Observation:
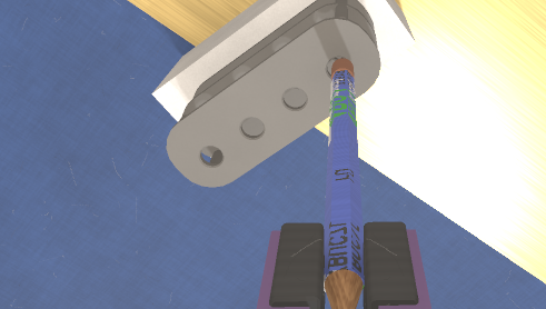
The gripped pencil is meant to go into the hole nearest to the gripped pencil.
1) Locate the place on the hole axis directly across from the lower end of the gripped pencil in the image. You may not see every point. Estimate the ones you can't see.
(338, 71)

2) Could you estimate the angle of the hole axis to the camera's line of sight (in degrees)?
19

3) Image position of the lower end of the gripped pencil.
(342, 67)

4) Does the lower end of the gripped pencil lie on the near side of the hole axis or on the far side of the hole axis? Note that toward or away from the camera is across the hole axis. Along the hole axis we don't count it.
Near side

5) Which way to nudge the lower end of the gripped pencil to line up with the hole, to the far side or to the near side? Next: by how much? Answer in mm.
1.5 mm to the far side

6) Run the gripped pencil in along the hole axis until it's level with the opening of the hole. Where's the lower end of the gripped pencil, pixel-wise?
(342, 65)

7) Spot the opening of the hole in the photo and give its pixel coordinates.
(338, 69)

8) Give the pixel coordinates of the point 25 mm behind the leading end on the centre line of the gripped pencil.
(342, 93)

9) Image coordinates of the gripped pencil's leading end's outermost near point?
(342, 59)

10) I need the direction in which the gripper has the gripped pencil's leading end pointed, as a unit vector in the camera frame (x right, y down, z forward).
[-0.03, -0.38, 0.92]

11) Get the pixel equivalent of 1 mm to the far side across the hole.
2.6
